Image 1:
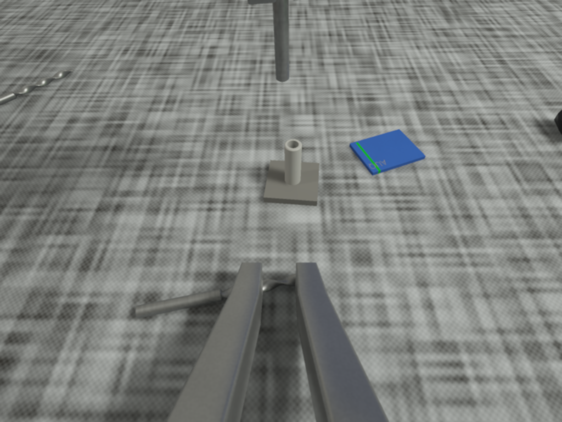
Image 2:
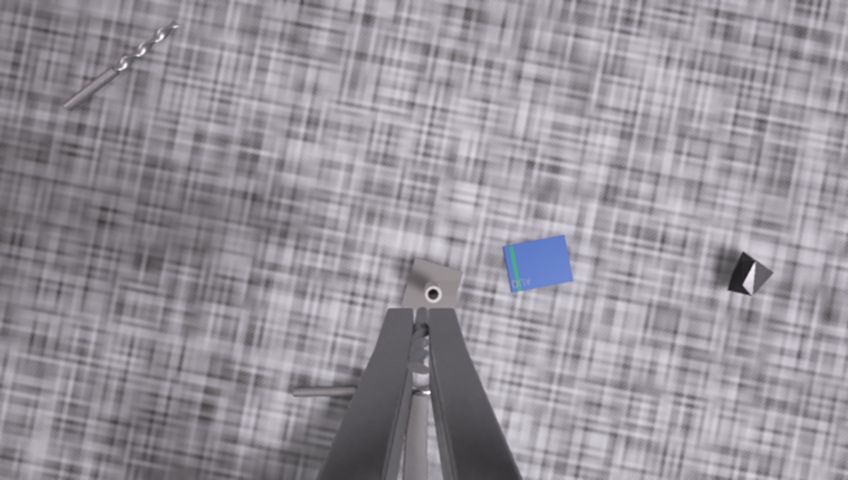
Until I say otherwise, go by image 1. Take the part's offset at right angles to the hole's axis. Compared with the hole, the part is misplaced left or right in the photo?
Left

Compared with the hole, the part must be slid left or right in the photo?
Right

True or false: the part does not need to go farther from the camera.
False
